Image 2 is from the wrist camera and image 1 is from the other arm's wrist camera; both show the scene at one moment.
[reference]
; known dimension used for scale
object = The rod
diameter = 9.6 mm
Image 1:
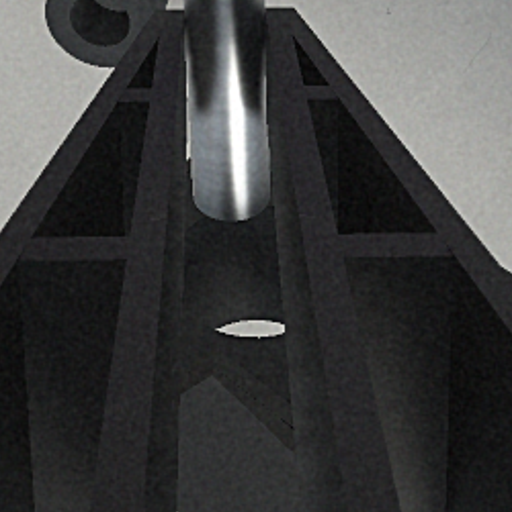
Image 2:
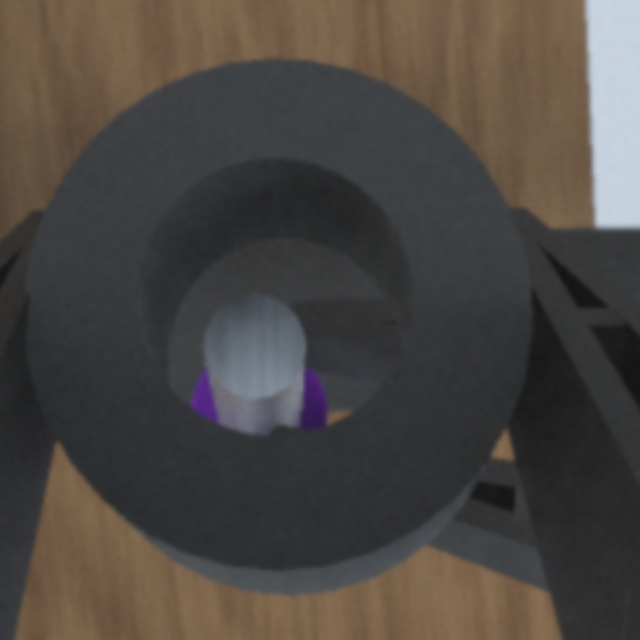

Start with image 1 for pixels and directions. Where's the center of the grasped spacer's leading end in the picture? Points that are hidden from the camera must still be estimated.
(252, 265)
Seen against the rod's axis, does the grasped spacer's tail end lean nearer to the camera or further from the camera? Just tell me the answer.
Further
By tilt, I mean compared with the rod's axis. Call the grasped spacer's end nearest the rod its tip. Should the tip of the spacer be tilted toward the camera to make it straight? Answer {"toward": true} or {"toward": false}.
{"toward": false}
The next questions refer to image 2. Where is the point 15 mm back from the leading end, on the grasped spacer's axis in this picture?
(277, 309)
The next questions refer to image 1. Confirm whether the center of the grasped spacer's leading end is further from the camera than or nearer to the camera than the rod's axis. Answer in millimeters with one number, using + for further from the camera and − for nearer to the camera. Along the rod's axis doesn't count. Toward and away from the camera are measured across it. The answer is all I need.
-3
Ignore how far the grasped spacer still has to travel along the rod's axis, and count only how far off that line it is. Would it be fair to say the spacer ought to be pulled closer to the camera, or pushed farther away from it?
pushed
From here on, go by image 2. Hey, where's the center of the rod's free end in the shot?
(254, 345)
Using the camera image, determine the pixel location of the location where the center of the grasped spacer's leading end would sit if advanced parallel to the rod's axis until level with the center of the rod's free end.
(284, 375)
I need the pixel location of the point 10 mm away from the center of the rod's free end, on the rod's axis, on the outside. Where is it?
(252, 318)
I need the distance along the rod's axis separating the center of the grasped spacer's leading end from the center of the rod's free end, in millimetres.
8
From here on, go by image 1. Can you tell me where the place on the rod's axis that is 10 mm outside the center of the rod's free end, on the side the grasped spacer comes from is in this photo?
(234, 258)
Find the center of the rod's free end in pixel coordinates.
(231, 193)
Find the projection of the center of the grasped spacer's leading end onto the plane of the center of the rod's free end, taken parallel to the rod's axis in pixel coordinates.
(251, 210)
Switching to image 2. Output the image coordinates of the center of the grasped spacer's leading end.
(284, 354)
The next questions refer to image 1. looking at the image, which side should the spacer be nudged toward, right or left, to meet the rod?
left
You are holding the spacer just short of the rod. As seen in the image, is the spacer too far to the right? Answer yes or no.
Yes
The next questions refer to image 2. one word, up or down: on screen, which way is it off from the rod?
down
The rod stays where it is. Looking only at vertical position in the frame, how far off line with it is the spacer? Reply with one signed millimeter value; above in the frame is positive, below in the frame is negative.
-3 mm
